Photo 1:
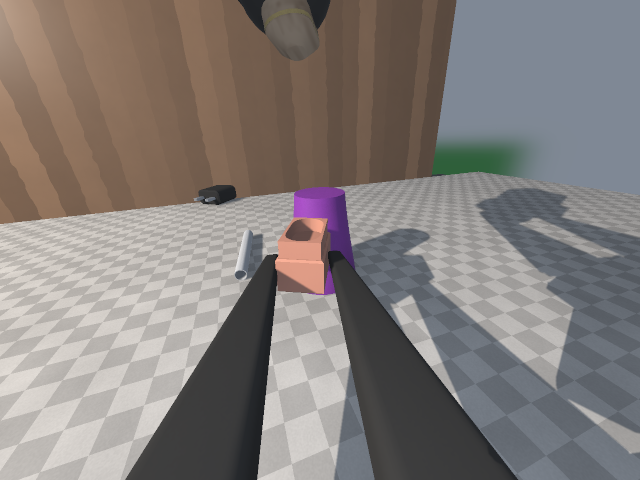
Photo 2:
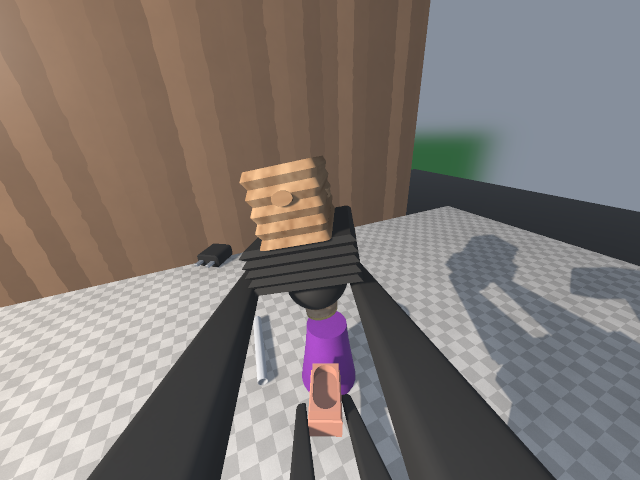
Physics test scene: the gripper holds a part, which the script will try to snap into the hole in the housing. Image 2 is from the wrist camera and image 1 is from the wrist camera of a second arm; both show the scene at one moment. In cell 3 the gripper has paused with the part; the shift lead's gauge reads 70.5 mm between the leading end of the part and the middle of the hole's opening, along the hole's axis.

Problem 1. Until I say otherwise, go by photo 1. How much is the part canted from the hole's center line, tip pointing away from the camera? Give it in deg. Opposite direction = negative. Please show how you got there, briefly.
Tip at [297, 53]
10 mm back along its center line: [291, 21]
If it were straight, that would be at [296, 19]
The difference has a component of 1.7 px away from the camera
At about 1.2 px/mm, that's 1.7 / 1.2 = 1.4 mm
Its back end leans asin(1.4 / 10) = 8° that way, so its tip points toward the camera
So: -8
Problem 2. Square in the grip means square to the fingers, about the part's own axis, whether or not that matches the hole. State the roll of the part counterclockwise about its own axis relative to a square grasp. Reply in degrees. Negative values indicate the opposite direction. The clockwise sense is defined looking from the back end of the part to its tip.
-9
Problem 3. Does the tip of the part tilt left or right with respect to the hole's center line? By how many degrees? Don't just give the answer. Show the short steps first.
Tip at [297, 53]
10 mm back along its center line: [291, 21]
If it were straight, that would be at [296, 19]
The difference has a component of 4.8 px left
At about 2.84 px/mm, that's 4.8 / 2.84 = 1.7 mm
Its back end leans asin(1.7 / 10) = 10° that way, so its tip points right
So: 10 degrees right
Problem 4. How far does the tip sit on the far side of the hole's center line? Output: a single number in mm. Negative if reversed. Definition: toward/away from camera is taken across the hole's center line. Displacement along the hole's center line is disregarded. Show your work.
Photo 1: tip at [297, 53], hole at [305, 228]
Photo 2: tip at [324, 309], hole at [325, 385]
Let g be the gap along the axis, d the offset away from photo 1's camera, and s the offset to the right in photo 1
s ≈ -0.9 mm
In photo 1 it looks 64.3 mm out along the axis: 0.93 g + 0.36 d = 64.3
In photo 2 it looks 35.5 mm out along the axis: 0.55 g + 0.82 d + 0.15 s = 35.5
Solving: g = 70.7 mm, d = -3.9 mm
So: -3.9
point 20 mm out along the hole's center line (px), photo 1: [304, 188]
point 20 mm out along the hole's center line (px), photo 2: [325, 365]
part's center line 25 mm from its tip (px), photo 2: [315, 268]
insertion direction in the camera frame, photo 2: [0.01, 0.90, 0.43]
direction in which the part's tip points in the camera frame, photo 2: [0.20, 0.93, 0.31]
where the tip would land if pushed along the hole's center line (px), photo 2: [325, 391]
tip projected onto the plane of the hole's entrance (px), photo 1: [303, 231]
